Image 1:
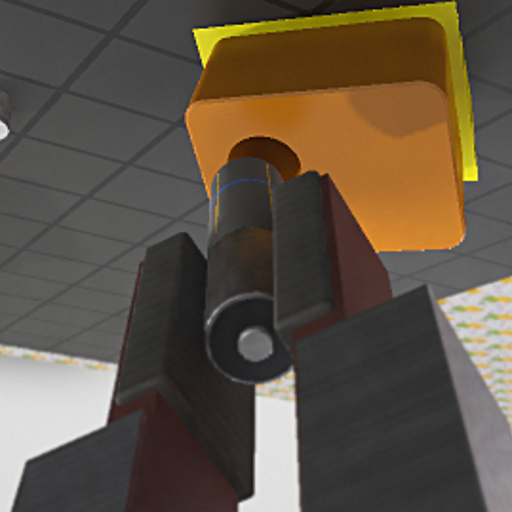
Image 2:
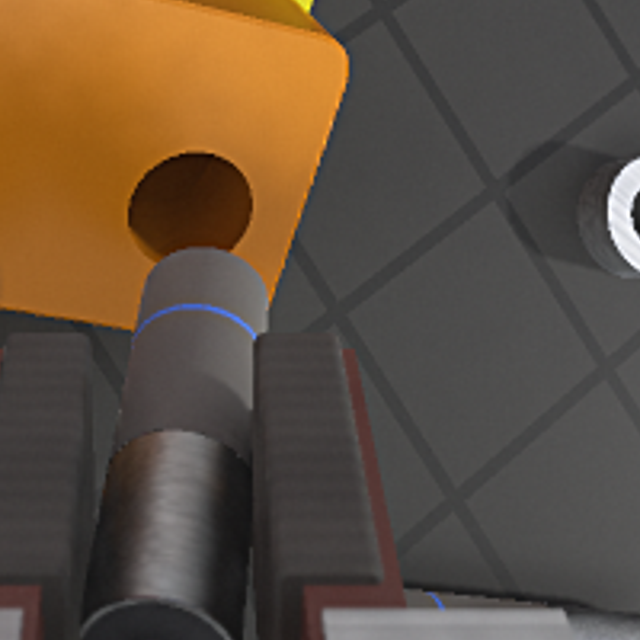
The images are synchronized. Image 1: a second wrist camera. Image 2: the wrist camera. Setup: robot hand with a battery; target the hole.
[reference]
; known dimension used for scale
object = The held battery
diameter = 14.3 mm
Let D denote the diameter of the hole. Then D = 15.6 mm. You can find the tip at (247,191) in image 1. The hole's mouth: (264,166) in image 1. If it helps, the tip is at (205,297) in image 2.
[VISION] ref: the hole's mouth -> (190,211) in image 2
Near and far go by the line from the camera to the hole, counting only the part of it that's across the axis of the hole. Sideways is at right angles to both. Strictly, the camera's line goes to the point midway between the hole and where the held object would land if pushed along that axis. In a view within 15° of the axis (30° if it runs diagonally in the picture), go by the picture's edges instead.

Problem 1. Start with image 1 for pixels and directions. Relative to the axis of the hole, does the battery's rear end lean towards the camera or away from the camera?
towards
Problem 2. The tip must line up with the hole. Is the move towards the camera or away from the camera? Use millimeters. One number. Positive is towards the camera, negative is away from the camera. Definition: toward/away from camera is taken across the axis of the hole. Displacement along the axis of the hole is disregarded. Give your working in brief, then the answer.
Image 1: tip at (247,191), hole at (264,166)
Image 2: tip at (205,297), hole at (190,211)
Let g be the gap along the axis, d the offset away from image 1's camera, and s the offset to the right in image 1
s ≈ -1.9 mm
In image 1 it looks 5.3 mm out along the axis: 0.64 g + 0.77 d + 0.01 s = 5.3
In image 2 it looks -3.1 mm across the axis (right is positive): 0.92 d - 0.39 s = -3.1
Solving: g = 13.3 mm, d = -4.2 mm
So: -4.2
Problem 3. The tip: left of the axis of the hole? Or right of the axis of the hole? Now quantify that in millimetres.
1.9 mm left
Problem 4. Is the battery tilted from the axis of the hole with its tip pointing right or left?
left
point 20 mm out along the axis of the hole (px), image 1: (246,233)
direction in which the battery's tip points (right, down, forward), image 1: [-0.04, -0.23, 0.97]
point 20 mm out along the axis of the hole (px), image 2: (232,289)
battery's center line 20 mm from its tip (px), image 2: (189,417)
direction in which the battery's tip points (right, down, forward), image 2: [0.10, -0.46, 0.88]
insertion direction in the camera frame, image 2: [-0.21, -0.32, 0.92]
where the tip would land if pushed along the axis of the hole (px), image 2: (179,245)
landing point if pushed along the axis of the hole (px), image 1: (259,148)
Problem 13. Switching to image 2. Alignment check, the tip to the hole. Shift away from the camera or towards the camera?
towards
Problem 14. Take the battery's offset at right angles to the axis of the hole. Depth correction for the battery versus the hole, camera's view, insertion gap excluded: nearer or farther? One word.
nearer
